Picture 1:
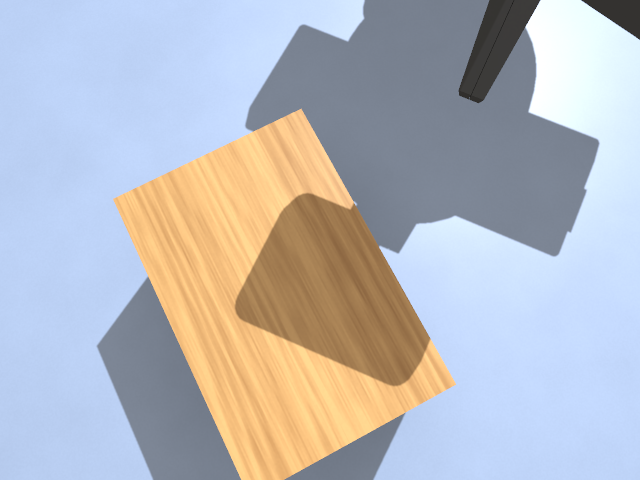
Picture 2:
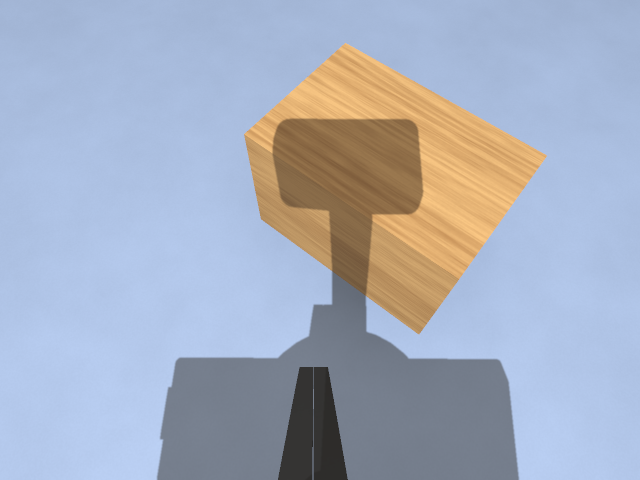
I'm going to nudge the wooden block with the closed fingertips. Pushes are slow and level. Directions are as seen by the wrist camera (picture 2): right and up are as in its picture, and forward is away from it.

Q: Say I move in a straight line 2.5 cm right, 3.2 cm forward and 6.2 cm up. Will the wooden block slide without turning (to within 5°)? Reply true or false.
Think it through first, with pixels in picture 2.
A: The push goes from (313, 380) to (380, 187).
In picture 2, it goes mostly up.
The center of mass is at (383, 192). Projected to the push's height, it's at (390, 159).
The push's line passes through the center of mass.
Pushing up, through the center of mass, slides it with almost no turn.
Answer: true

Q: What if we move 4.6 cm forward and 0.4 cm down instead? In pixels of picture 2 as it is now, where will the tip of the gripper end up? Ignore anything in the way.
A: (315, 357)

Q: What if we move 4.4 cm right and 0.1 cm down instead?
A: (456, 383)
